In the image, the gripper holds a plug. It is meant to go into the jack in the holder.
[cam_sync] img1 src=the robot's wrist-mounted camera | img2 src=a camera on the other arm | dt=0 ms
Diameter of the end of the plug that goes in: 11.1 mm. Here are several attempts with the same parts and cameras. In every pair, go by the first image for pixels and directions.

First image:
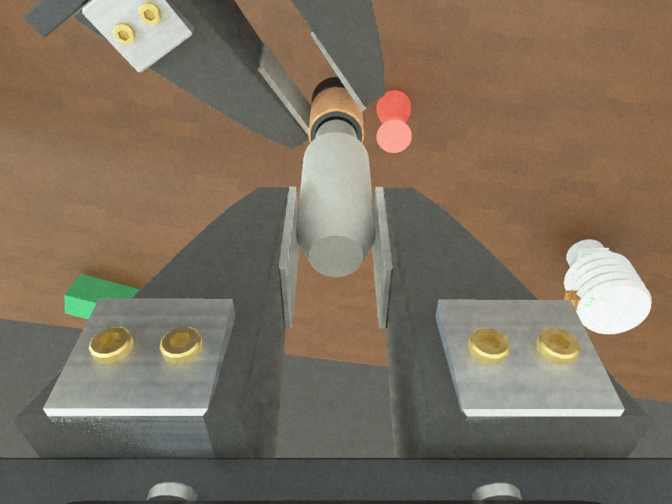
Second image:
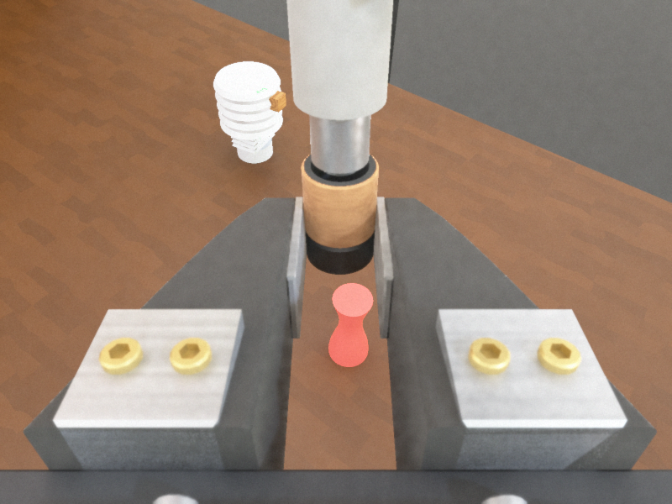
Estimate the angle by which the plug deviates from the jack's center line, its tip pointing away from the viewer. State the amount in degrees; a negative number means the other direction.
0
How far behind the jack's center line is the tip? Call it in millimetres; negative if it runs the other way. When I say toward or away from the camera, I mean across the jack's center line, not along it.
0.0
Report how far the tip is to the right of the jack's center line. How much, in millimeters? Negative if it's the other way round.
0.0
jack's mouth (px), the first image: [336, 135]
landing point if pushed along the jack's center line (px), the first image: [336, 135]

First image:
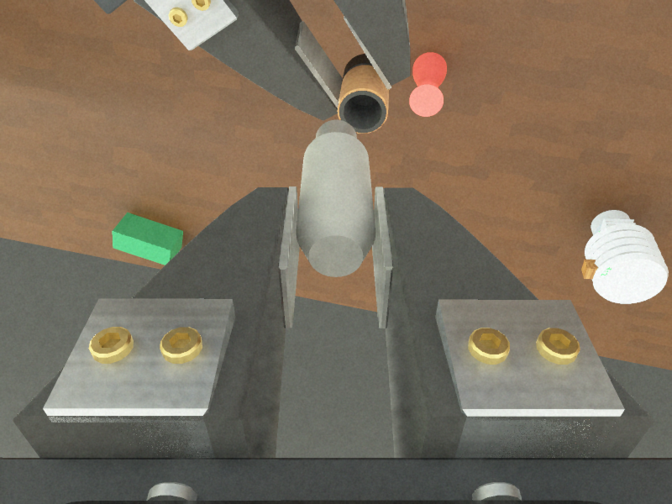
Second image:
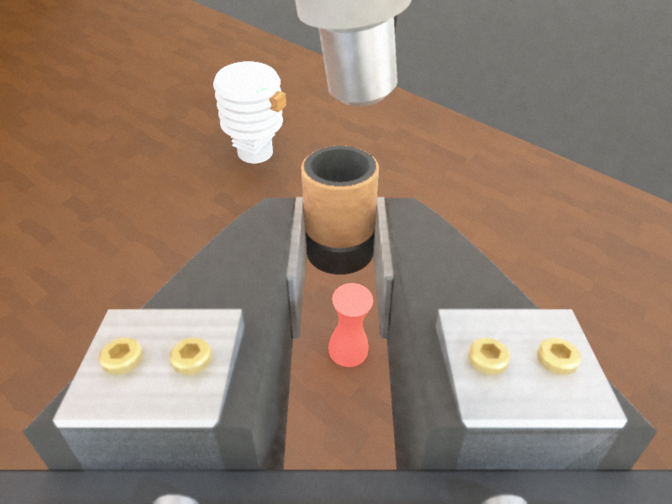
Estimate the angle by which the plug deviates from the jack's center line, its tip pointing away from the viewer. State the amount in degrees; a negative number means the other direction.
7
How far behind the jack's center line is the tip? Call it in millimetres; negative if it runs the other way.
-2.0
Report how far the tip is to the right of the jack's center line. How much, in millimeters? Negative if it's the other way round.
-6.5
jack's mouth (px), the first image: [362, 112]
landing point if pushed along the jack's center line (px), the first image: [341, 103]

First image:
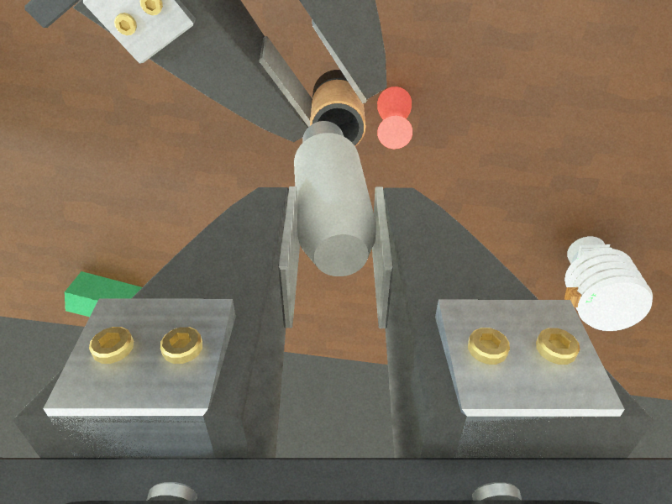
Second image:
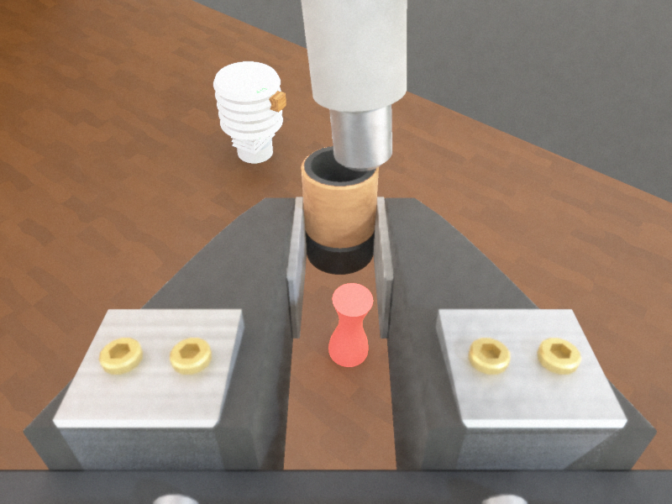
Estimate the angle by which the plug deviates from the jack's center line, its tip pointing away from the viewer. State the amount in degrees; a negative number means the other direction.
1
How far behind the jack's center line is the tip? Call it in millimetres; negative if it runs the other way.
2.2
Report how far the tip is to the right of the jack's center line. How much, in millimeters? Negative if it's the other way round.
-4.0
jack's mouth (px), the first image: [337, 128]
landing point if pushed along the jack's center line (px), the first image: [323, 135]

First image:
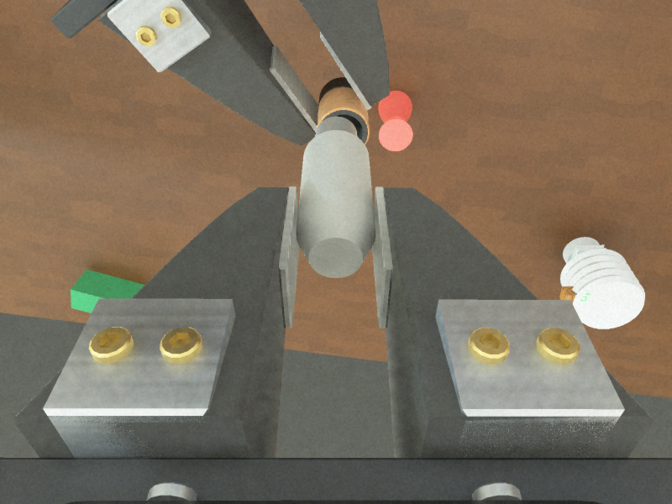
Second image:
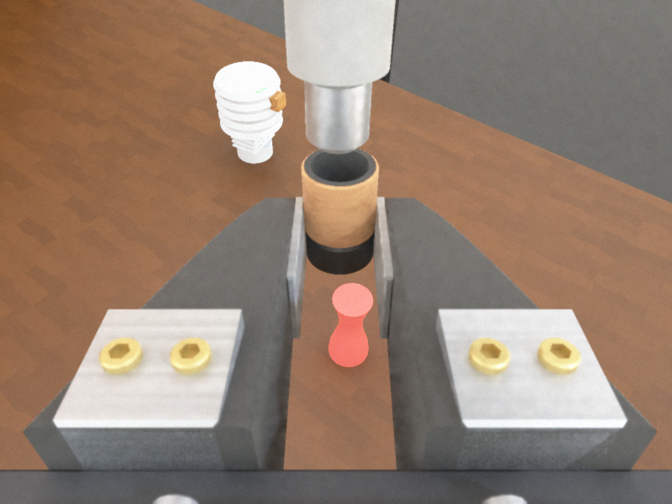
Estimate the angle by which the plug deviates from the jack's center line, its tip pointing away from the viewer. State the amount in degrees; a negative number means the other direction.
-2
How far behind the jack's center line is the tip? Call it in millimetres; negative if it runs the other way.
-4.1
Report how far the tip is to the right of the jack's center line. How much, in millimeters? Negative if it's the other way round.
-1.9
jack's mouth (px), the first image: [343, 133]
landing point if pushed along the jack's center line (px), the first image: [336, 120]
